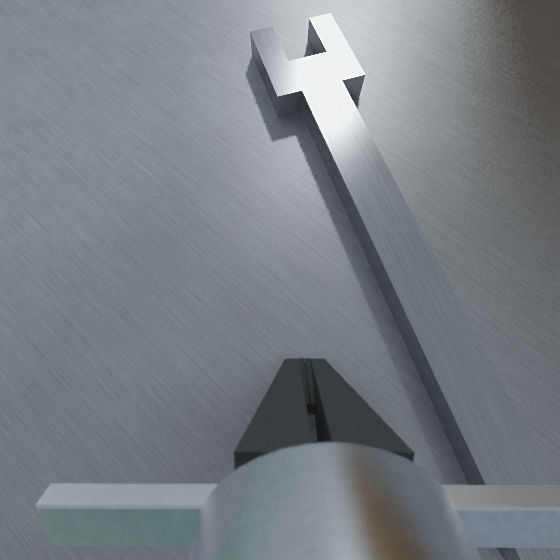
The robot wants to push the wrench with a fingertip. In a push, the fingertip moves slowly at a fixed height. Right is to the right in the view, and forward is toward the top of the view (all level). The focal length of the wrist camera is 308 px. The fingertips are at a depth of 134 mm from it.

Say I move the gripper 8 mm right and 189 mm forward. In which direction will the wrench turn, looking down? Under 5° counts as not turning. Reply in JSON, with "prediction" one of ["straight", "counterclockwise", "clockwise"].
{"prediction": "clockwise"}

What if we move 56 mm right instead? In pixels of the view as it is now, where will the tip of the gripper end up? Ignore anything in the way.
(432, 362)
